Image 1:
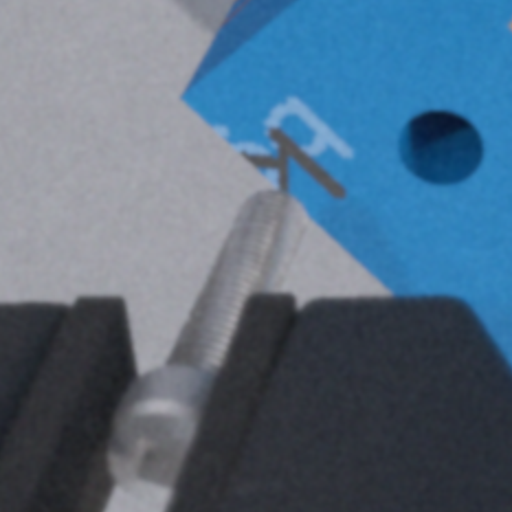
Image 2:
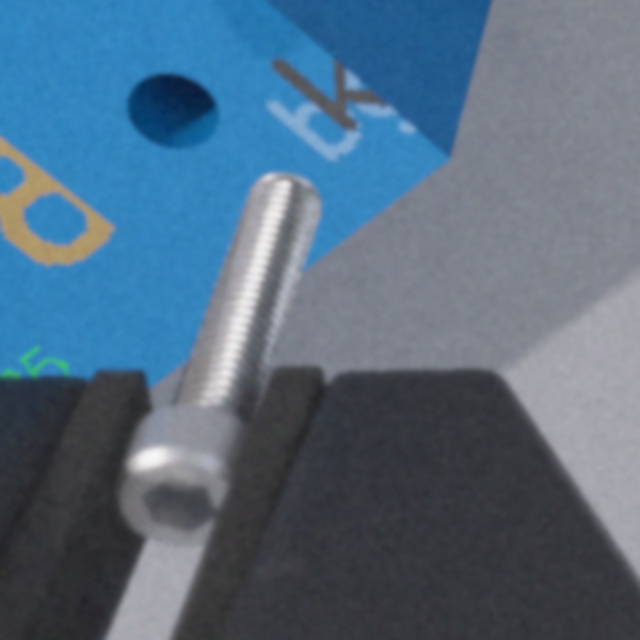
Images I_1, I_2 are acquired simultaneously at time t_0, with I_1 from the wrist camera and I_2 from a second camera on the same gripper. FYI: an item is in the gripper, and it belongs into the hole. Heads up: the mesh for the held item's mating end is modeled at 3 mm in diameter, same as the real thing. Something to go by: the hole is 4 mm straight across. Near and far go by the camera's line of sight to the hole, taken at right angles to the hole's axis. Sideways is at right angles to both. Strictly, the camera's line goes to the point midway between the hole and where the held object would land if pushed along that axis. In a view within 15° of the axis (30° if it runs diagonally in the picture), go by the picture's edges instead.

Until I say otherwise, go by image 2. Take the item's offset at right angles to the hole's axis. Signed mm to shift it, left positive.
5.7 mm
